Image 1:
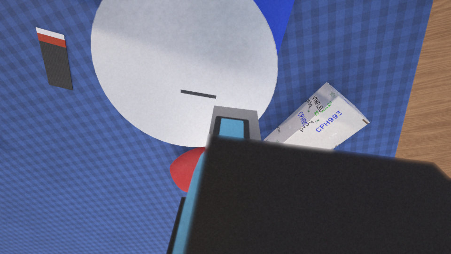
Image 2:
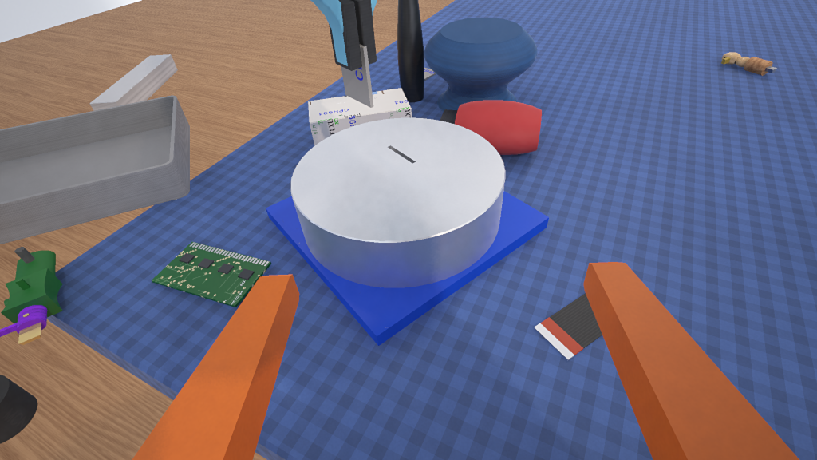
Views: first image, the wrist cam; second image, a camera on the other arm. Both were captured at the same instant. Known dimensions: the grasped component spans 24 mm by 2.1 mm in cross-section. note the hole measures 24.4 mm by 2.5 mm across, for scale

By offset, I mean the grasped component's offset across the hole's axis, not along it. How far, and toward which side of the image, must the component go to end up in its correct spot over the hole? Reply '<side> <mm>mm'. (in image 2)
right 20.6mm
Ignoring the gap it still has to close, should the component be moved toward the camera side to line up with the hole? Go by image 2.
Yes
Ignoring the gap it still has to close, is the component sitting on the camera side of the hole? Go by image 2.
No
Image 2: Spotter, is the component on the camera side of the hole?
No
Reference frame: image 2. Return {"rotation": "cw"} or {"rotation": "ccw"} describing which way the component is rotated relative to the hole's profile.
{"rotation": "ccw"}
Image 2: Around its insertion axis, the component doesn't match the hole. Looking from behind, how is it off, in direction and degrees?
Counter-clockwise by 3°
